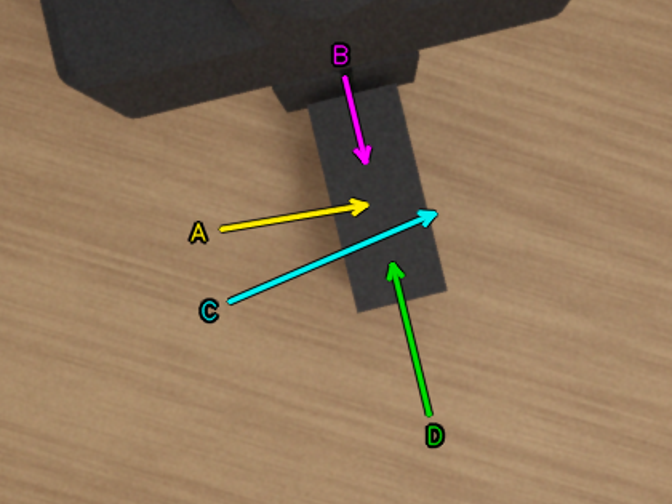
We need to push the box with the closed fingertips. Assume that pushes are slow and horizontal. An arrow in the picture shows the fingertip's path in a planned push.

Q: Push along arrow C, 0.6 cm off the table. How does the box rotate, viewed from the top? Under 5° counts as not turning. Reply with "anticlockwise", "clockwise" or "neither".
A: anticlockwise
